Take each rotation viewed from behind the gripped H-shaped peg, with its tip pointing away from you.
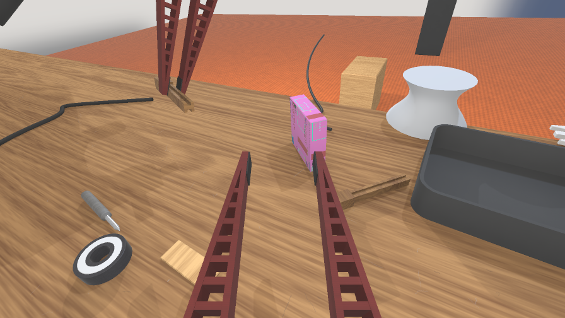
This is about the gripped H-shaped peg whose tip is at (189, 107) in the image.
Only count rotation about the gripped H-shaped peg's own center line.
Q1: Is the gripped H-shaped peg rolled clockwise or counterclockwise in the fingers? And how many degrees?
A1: 15.6 degrees clockwise
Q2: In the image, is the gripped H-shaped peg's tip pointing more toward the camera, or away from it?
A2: toward
